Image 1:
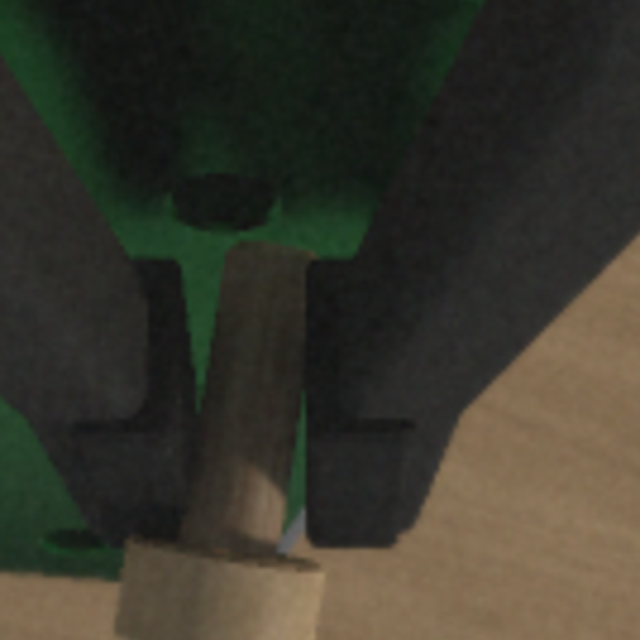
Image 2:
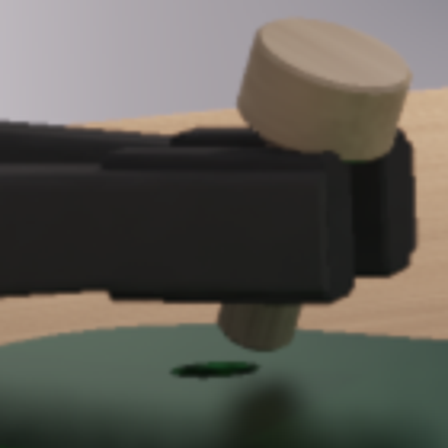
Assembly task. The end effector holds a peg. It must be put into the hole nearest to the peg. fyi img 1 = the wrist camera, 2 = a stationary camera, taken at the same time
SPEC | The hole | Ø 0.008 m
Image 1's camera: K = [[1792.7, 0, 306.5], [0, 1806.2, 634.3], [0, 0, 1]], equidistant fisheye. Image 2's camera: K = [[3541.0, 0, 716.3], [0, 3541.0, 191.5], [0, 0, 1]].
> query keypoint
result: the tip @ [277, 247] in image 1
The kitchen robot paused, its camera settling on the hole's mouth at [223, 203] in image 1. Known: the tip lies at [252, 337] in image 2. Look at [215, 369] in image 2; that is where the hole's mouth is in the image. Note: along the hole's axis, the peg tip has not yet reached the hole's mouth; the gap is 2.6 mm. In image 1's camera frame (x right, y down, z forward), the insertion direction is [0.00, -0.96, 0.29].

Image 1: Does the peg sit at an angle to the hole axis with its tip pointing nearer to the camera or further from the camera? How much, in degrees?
Nearer, 23 degrees

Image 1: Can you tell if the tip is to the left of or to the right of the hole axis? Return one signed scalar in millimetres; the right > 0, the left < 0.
4.2

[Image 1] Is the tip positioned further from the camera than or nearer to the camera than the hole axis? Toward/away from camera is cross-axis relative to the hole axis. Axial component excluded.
Further
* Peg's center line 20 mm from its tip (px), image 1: [234, 504]
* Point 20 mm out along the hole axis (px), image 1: [218, 444]
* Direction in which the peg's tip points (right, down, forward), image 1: [0.16, -0.98, -0.10]
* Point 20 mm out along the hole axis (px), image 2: [206, 167]
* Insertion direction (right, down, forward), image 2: [0.03, 0.99, 0.13]
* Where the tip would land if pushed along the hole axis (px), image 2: [253, 362]
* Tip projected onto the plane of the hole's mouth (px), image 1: [277, 218]
